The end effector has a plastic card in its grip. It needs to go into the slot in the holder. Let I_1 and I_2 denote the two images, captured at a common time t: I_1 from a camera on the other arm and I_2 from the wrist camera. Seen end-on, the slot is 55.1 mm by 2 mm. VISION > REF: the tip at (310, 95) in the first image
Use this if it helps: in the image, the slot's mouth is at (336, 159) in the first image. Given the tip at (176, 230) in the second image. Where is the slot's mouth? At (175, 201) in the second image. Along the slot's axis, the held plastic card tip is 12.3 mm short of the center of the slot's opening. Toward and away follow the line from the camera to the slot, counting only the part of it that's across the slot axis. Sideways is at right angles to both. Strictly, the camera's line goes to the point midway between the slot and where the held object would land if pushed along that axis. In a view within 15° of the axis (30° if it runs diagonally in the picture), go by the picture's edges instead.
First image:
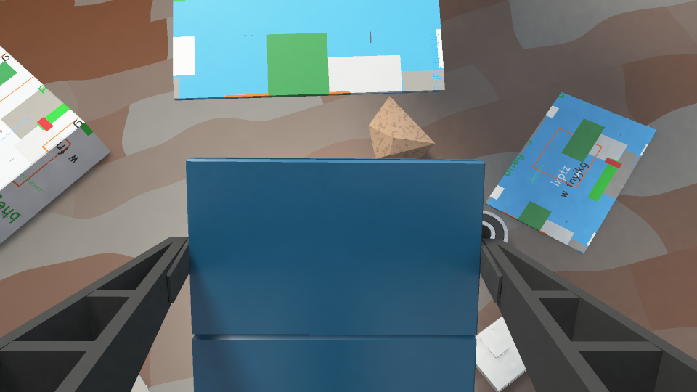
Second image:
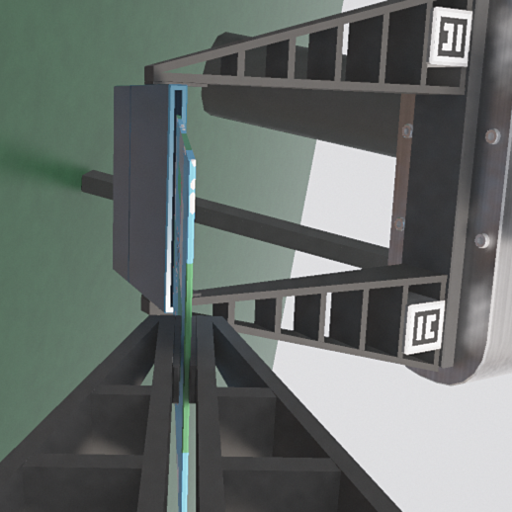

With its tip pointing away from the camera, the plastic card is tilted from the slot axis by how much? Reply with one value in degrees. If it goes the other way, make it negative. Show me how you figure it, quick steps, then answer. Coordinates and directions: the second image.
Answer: Tip at (176, 230)
50 mm back along its center line: (180, 289)
If it were straight, that would be at (263, 275)
The difference has a component of 64.0 px closer to the camera
At about 5.09 px/mm, that's 64.0 / 5.09 = 12.6 mm
Its tail end leans asin(12.6 / 50) = 15° that way, so its tip points farther from the camera
Final answer: +15
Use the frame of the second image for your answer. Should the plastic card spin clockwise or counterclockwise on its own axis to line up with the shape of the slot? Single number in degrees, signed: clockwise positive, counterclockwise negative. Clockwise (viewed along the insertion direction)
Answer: +1
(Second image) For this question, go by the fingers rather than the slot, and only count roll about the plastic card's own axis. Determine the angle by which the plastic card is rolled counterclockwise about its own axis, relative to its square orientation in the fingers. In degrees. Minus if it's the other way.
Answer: 0
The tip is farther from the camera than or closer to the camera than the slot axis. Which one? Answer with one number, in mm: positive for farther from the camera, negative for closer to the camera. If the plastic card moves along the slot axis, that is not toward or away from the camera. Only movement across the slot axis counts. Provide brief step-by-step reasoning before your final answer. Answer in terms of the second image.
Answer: The second image: tip at (176, 230), slot at (175, 201)
The first image: tip at (310, 95), slot at (336, 159)
Let g be the gap along the axis, d the offset away from the second image's camera, and s the offset downward in the second image
s ≈ 6.4 mm
In the second image it looks 2.6 mm out along the axis: 0.34 g + 0.94 d - 0.04 s = 2.6
In the first image it looks 12.6 mm out along the axis: 0.99 g - 0.09 d + 0.04 s = 12.6
Solving: g = 12.3 mm, d = -1.4 mm
Final answer: -1.4
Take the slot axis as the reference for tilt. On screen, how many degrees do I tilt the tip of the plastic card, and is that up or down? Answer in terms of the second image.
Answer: 9°, down
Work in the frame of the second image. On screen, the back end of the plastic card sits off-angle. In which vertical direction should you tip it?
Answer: Up
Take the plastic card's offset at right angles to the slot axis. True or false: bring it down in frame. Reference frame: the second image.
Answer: False
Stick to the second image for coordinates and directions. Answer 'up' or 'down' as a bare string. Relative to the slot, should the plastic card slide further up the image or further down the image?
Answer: up
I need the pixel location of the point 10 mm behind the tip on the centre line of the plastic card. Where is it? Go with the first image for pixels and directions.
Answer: (308, 48)
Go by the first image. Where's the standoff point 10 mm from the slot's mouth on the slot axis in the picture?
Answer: (336, 107)
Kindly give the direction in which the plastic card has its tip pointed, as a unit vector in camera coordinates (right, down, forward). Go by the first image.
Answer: [0.04, 0.99, -0.14]
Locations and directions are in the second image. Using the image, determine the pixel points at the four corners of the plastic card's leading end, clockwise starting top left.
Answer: (176, 121), (180, 121), (176, 332), (172, 332)
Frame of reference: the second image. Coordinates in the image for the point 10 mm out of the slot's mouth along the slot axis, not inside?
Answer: (188, 207)
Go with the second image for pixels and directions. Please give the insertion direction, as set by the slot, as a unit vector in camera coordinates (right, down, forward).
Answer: [-0.35, -0.20, 0.92]
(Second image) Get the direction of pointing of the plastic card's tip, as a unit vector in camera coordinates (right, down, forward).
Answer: [-0.06, -0.25, 0.97]
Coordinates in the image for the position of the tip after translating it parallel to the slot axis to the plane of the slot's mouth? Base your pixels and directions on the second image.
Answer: (160, 223)
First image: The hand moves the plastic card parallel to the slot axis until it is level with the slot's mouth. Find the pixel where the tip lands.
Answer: (310, 157)
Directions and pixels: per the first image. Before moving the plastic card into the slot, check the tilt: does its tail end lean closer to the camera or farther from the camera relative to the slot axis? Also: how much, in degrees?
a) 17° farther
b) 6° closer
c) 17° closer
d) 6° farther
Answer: a
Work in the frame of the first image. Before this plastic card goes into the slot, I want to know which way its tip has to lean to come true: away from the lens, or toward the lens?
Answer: Away from the lens
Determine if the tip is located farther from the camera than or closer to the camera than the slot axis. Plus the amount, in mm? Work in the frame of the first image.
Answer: 4.0 mm farther
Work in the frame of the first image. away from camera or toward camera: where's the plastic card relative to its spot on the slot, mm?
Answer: away from camera, 4.0 mm
